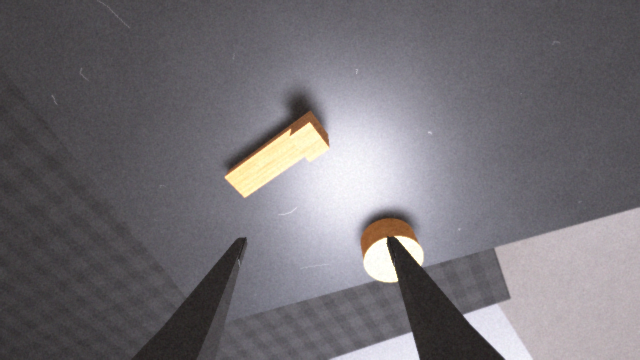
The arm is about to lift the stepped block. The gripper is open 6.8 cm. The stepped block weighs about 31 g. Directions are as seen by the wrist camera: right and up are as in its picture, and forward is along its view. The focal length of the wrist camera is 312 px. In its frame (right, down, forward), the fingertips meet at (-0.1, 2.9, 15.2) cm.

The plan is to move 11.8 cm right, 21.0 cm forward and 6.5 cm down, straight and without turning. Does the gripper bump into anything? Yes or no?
Yes

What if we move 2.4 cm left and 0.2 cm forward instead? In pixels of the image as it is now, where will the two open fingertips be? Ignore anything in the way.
(199, 239) and (337, 239)

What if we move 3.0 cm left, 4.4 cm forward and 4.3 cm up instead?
(215, 158) and (323, 158)

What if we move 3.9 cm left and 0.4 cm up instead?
(166, 232) and (306, 231)

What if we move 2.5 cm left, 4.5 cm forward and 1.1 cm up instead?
(224, 209) and (332, 208)
